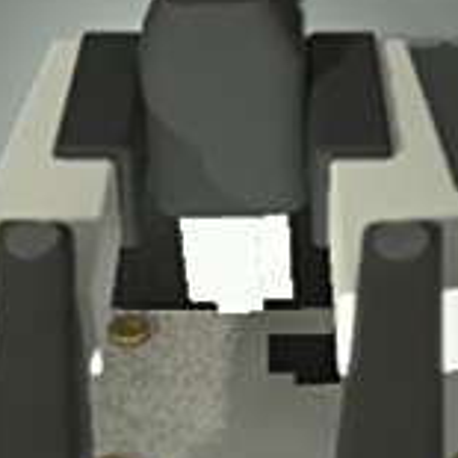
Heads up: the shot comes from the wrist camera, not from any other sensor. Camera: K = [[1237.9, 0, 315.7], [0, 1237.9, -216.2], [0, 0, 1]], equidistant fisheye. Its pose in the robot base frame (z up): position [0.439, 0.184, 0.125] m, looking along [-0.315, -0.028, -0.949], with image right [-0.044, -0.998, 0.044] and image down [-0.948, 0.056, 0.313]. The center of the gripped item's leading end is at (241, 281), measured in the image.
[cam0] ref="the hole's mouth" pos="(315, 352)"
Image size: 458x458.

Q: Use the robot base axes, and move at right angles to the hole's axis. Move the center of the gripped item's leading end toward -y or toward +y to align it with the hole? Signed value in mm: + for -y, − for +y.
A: 9.0
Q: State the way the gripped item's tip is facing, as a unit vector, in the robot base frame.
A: [-1.00, 0.02, 0.00]
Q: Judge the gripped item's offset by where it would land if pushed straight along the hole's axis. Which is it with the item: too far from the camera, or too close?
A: Too close to the camera, 3.9 mm.
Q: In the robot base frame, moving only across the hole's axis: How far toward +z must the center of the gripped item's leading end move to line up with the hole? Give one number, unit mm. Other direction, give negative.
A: -3.8
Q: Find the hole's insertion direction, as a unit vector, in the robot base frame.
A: [-1.00, 0.05, 0.00]
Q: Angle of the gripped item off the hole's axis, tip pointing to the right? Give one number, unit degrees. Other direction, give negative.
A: 2.2
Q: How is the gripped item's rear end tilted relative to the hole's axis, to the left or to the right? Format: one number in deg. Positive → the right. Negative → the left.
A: -2.2
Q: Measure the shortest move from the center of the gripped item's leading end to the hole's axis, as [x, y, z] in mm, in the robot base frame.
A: [-0.5, -9.0, -3.8]
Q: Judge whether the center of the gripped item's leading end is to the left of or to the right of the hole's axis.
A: Left
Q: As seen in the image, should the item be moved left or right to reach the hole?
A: Right
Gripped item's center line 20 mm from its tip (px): (230, 144)
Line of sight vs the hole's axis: 45.4°
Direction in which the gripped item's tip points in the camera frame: [0.03, 0.95, 0.31]
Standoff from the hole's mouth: 15.9 mm
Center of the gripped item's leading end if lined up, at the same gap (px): (317, 260)
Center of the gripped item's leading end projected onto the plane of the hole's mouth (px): (244, 374)
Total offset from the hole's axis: 9.8 mm
